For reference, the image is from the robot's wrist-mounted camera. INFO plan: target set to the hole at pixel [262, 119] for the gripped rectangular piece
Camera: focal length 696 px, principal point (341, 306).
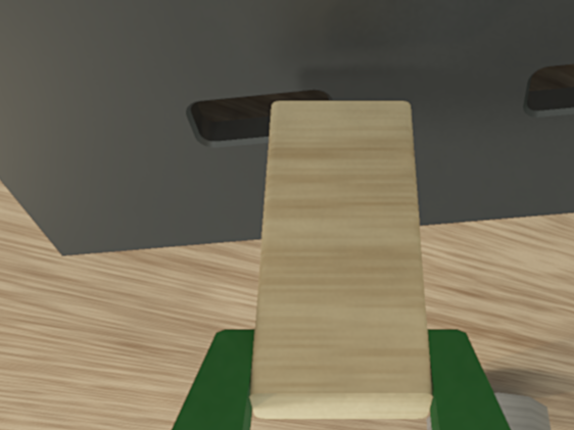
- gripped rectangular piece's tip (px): (341, 119)
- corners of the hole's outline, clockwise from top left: (186, 105), (327, 91), (333, 133), (202, 146)
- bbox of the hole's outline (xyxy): [186, 91, 333, 146]
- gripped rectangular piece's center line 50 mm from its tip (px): (341, 324)
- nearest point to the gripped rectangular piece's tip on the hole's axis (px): (261, 159)
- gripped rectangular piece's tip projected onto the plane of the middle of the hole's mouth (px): (339, 79)
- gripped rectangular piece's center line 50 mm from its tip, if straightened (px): (350, 330)
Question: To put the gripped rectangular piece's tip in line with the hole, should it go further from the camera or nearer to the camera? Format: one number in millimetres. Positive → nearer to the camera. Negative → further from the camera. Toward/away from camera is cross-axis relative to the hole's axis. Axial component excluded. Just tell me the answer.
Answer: -12.4
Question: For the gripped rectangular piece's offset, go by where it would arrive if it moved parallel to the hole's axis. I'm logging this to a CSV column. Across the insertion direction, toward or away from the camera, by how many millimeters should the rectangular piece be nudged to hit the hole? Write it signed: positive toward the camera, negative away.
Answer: -12.4
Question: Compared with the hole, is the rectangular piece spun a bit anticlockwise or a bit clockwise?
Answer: clockwise
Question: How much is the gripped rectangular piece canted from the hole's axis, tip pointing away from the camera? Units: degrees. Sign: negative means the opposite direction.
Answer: 2.3
